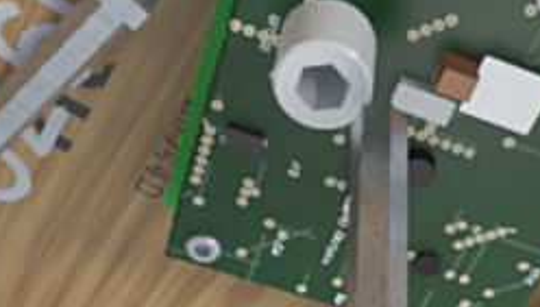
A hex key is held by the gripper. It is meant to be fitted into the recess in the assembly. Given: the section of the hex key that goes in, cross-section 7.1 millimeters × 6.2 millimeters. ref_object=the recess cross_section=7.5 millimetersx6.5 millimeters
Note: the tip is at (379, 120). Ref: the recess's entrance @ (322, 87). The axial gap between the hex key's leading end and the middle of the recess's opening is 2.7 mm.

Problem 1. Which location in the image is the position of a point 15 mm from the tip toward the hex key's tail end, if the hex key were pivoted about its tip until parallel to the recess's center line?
(373, 198)
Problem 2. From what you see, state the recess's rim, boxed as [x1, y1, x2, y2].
[295, 63, 350, 111]
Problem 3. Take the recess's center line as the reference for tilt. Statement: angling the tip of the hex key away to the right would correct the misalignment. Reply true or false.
true
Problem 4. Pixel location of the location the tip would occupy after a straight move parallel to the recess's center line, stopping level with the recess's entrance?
(380, 107)
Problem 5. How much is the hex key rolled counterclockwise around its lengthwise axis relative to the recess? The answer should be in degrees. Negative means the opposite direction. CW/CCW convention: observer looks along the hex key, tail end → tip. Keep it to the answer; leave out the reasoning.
-3
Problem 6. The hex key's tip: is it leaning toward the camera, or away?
toward
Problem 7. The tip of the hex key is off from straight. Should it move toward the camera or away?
away
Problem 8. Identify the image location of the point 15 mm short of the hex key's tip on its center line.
(377, 201)
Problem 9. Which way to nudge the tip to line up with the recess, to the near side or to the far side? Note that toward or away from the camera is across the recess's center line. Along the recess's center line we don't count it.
near side
